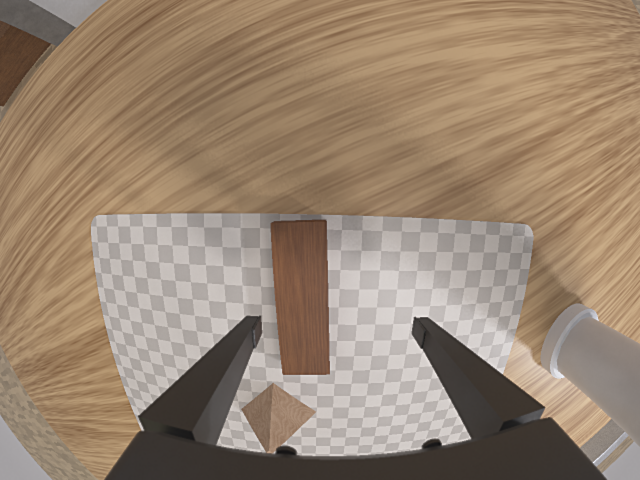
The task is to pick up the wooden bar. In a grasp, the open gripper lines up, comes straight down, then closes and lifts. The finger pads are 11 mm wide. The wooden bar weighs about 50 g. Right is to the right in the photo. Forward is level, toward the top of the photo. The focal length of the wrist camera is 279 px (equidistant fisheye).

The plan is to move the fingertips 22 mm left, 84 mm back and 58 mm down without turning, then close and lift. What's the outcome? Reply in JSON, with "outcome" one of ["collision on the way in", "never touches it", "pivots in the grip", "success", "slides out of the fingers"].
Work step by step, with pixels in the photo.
Open fingertips: (257, 380) and (354, 383)
Their height above the table: 12 mm
Way in: clear.
Between the pads: nothing. They close 7 mm to the side of it.
Answer: {"outcome": "never touches it"}
